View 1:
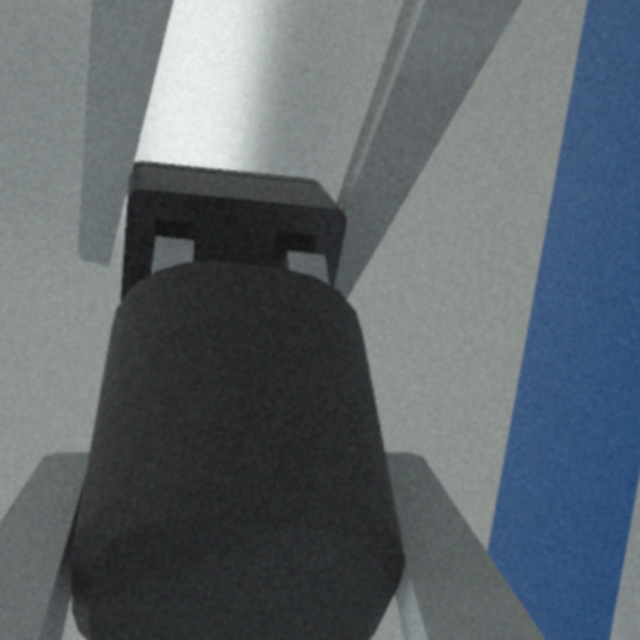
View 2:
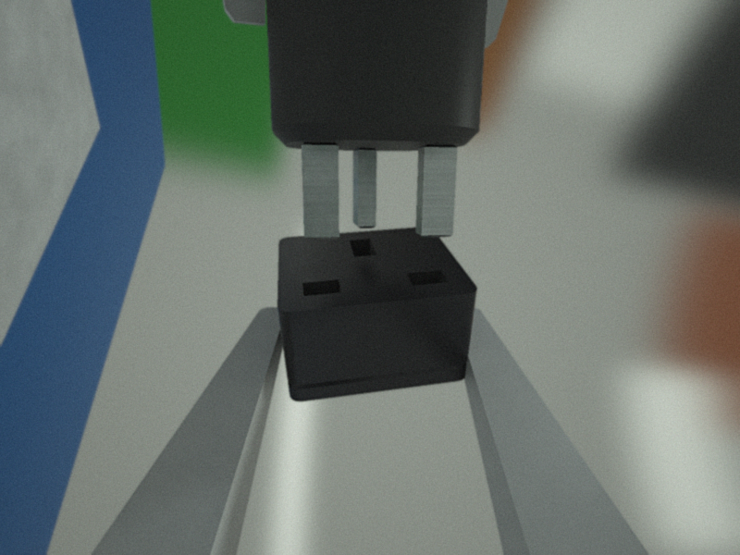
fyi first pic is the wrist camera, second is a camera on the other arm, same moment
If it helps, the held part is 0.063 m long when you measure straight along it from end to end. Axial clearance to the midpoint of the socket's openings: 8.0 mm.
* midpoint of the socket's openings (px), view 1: (228, 290)
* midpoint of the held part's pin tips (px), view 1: (231, 299)
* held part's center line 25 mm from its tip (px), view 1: (231, 397)
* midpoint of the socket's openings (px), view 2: (367, 261)
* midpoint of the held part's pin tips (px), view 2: (370, 230)
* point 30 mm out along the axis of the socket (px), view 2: (365, 121)
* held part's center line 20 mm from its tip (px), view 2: (370, 131)
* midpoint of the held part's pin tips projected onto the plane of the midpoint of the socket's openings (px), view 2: (370, 264)
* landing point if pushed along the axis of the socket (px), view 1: (227, 283)
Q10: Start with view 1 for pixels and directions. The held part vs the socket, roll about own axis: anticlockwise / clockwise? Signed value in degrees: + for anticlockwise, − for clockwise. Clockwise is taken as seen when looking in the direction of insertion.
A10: 1
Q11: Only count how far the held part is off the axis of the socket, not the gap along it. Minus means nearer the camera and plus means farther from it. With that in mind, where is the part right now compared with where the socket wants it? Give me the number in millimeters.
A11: -1.4 mm
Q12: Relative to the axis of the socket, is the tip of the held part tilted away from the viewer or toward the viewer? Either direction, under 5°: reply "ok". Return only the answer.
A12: toward
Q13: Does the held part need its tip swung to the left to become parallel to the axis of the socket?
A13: yes
